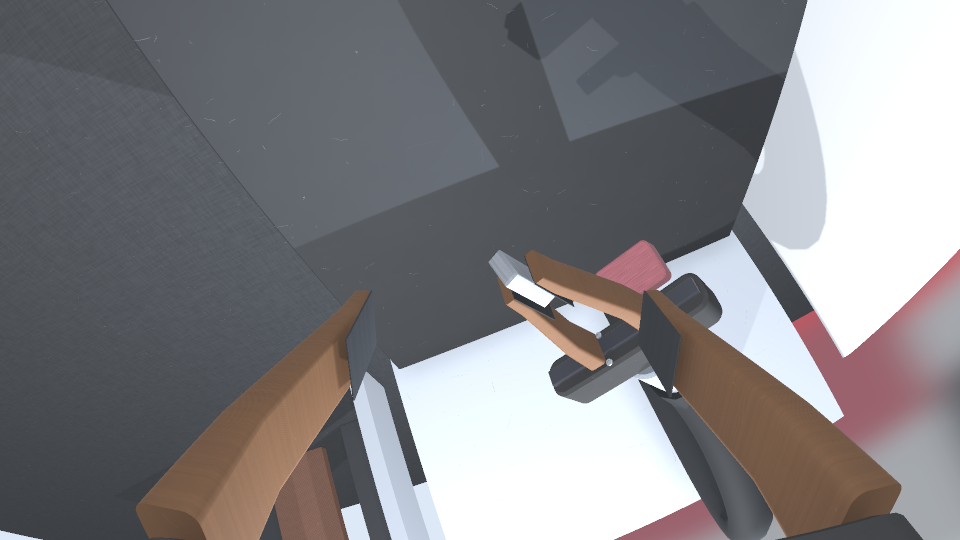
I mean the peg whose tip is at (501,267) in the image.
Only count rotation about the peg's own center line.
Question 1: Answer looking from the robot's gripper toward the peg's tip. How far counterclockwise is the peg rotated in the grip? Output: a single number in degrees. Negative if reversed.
-15
